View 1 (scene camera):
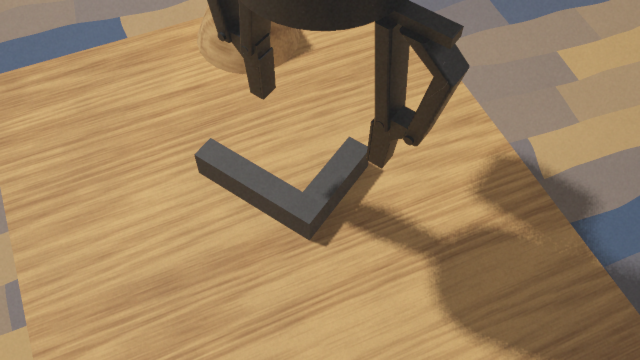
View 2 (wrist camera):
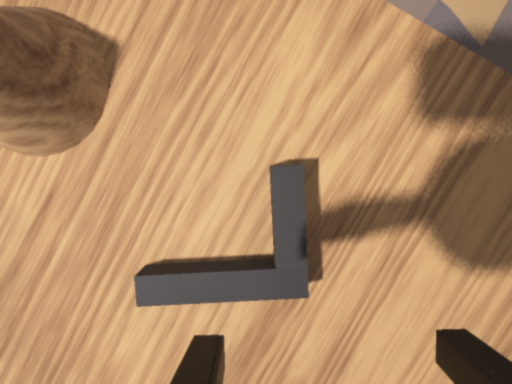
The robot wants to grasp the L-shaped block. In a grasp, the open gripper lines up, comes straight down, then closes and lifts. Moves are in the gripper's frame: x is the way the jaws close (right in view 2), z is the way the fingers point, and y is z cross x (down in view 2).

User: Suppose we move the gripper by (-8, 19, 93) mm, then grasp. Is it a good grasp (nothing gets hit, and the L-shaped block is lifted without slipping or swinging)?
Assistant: No.

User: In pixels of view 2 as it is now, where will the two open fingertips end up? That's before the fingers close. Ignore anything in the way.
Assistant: (225, 297) and (339, 294)

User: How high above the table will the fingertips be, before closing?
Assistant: 7 mm

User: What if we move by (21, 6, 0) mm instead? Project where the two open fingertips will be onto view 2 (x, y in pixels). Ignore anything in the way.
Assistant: (292, 368) and (501, 363)

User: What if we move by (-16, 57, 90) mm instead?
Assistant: (214, 363) and (327, 360)

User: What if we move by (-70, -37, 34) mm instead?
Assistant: (51, 220) and (217, 216)

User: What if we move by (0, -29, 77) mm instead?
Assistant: (235, 217) and (362, 213)

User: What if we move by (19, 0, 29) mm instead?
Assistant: (280, 310) and (447, 306)

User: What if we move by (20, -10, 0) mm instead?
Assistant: (287, 317) and (500, 312)

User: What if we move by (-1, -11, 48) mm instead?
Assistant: (230, 268) and (379, 264)
